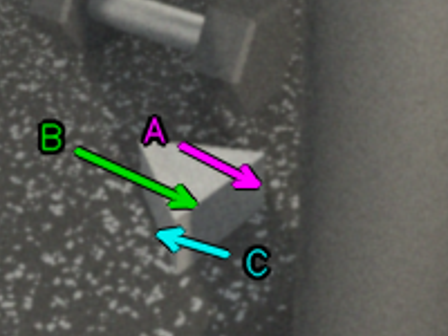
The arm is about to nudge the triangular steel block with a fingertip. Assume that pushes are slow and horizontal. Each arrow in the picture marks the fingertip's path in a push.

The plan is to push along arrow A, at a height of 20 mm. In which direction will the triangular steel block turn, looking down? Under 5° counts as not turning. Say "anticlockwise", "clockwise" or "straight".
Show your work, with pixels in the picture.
The push goes from (182, 146) to (256, 184).
In the picture, it goes mostly right.
The center of mass is at (194, 196). Projected to the push's height, it's at (194, 190).
The push's line passes above the center of mass.
Pushing right, above the center of mass, turns it clockwise.
Answer: clockwise
